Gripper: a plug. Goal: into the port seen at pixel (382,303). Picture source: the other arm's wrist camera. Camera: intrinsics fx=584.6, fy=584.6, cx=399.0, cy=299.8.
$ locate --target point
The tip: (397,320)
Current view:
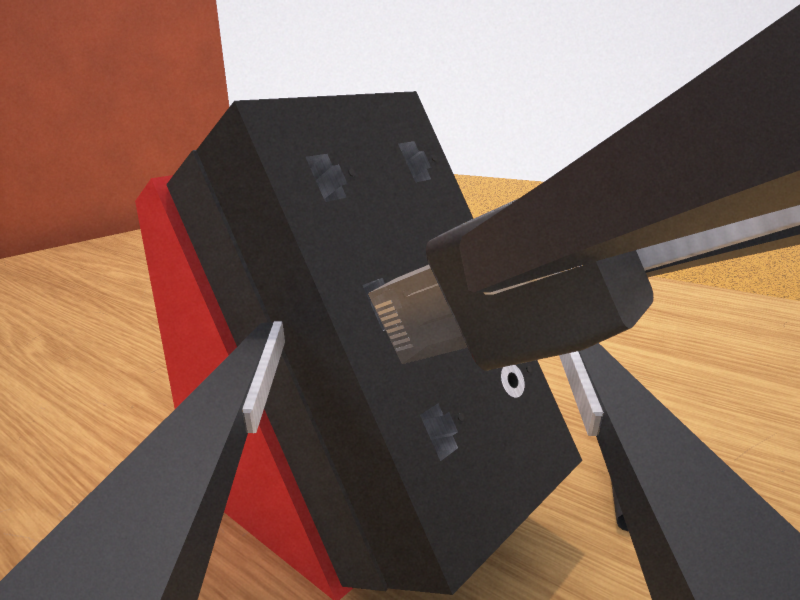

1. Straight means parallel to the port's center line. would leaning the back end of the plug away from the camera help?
no
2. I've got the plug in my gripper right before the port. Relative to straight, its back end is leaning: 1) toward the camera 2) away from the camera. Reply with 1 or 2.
2
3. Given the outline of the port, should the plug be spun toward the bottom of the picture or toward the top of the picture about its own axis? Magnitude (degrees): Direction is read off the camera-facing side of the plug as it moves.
6 degrees up
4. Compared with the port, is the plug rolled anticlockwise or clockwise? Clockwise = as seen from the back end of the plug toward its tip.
anticlockwise
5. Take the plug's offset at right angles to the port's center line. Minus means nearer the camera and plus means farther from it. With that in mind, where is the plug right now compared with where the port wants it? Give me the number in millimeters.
-36 mm
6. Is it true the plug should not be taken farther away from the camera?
No
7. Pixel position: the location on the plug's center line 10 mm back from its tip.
(445,304)
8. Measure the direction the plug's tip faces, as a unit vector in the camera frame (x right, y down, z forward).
[-0.67, 0.25, 0.70]
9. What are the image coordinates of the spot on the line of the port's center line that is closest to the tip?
(510,241)
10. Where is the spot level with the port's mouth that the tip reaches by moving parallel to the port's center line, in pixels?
(271,375)
